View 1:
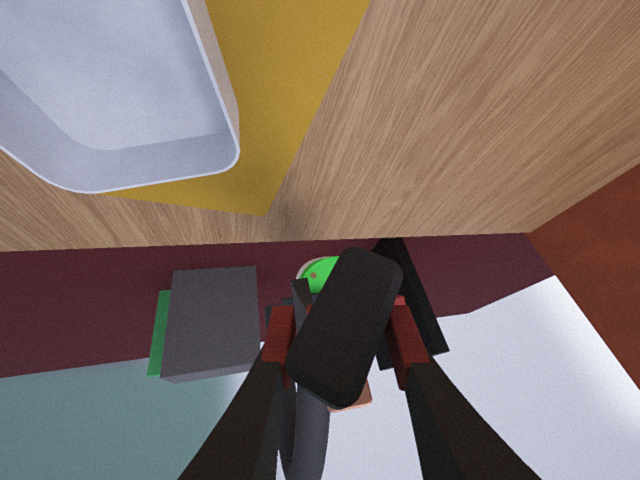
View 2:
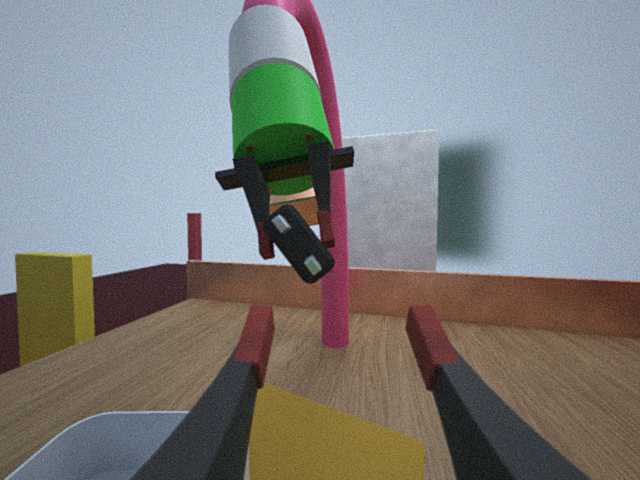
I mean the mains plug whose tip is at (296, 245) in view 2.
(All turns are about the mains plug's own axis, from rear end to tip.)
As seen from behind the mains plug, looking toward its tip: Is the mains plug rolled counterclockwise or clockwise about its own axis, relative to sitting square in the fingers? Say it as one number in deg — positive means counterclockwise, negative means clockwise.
-27

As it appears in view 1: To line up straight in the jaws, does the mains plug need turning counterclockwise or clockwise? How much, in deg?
counterclockwise, 27°
